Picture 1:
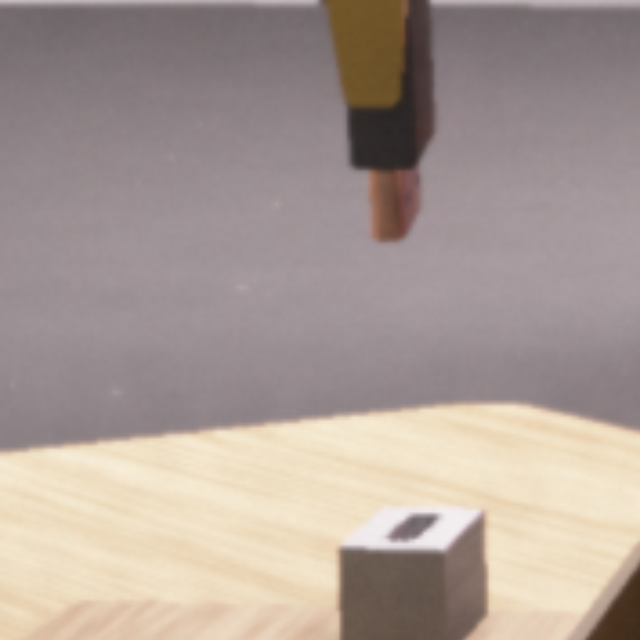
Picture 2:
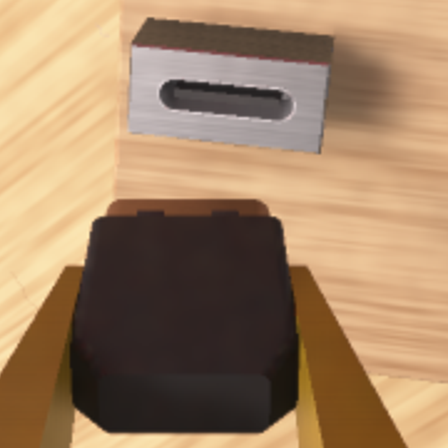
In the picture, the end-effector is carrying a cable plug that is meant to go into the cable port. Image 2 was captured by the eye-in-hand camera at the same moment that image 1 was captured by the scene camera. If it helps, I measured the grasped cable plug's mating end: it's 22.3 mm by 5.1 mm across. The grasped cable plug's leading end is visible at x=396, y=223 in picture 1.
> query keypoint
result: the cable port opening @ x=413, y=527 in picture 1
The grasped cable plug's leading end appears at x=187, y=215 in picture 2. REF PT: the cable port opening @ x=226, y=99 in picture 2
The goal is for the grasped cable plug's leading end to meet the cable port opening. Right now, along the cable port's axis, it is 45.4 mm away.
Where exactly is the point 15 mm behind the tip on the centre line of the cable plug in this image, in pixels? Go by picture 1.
x=392, y=122
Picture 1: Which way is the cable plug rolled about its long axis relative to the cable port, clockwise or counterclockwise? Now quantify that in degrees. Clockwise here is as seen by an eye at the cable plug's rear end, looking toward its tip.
Counterclockwise, 4 degrees
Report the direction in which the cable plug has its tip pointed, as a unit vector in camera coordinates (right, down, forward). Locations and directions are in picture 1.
[-0.01, 0.92, 0.40]
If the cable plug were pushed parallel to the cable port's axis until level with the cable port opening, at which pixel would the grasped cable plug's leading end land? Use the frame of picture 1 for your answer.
x=404, y=527
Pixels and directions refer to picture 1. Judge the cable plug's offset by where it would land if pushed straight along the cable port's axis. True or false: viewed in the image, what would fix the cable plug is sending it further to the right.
True
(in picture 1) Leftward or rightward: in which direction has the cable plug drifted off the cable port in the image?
Leftward
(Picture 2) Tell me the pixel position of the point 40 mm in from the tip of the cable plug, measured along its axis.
x=185, y=365
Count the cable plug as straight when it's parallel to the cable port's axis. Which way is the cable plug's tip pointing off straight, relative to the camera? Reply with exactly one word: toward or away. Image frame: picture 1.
away
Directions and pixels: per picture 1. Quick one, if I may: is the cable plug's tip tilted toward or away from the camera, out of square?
Away
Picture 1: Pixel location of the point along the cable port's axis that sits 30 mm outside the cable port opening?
x=408, y=327
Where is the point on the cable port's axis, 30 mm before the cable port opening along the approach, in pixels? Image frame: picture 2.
x=202, y=165
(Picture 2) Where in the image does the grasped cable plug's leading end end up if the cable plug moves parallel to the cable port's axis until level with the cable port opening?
x=226, y=106
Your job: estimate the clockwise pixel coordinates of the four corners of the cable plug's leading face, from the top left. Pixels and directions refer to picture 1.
x=389, y=204, x=423, y=205, x=404, y=242, x=369, y=242
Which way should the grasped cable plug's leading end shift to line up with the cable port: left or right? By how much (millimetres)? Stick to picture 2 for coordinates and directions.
Left, 0.4 mm
